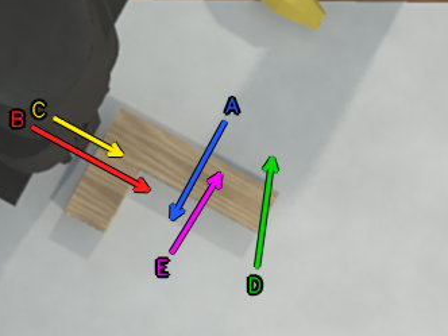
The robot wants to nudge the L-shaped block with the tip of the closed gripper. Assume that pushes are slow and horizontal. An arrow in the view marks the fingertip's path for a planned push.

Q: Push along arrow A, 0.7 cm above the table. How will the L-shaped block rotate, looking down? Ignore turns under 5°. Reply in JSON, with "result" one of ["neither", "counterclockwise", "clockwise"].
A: {"result": "clockwise"}
